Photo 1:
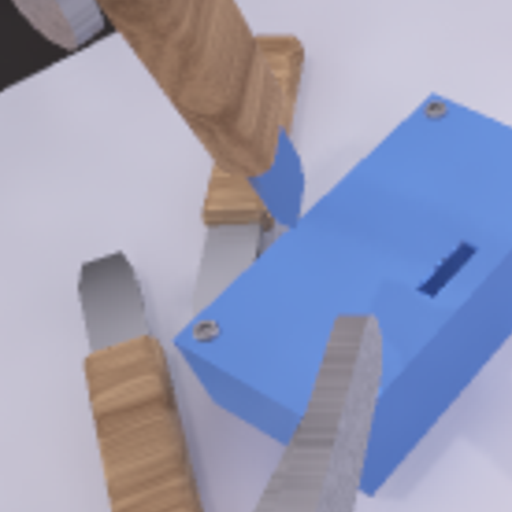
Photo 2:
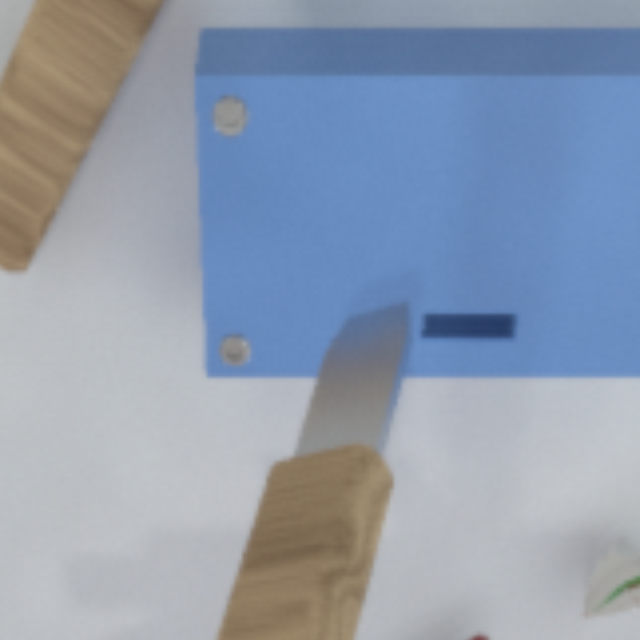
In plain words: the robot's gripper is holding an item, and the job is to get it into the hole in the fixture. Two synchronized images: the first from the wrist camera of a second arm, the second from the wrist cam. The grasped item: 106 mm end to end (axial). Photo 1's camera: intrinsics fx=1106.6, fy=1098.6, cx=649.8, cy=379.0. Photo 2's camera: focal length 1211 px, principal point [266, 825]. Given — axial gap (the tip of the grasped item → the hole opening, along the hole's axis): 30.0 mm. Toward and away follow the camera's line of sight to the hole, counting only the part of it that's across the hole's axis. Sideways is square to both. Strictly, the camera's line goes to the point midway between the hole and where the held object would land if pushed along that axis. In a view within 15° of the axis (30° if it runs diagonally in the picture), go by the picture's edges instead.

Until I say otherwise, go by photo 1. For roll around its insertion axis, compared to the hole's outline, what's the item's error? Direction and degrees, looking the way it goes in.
Counterclockwise 27°

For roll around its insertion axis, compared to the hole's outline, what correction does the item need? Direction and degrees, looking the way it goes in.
Clockwise 27°

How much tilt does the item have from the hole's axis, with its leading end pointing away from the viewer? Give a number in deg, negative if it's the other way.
21

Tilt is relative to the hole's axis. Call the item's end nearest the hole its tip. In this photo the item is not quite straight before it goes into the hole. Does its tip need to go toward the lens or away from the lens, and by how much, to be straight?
Toward the lens, 21°

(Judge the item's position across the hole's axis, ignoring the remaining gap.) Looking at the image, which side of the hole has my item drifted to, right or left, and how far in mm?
Left, 25.1 mm
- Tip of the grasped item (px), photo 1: [298, 205]
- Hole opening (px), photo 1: [447, 268]
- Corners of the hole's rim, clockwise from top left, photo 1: [462, 240], [477, 248], [432, 296], [417, 288]
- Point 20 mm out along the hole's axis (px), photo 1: [430, 208]
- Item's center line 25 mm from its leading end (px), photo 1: [265, 152]
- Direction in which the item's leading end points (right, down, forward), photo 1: [-0.07, 0.24, 0.97]
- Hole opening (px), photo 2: [468, 327]
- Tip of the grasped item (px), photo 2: [378, 312]
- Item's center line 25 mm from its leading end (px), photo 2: [344, 429]
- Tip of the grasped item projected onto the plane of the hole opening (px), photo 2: [367, 233]
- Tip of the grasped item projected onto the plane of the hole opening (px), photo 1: [338, 296]

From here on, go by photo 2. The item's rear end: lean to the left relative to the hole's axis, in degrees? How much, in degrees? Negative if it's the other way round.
17

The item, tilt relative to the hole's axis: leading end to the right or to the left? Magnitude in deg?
17° right
